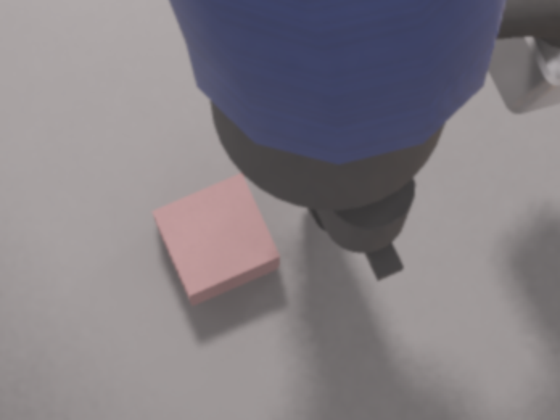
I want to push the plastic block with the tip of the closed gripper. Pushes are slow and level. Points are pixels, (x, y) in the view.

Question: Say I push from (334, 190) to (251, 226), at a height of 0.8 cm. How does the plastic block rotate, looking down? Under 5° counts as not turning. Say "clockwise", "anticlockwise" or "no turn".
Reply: no turn
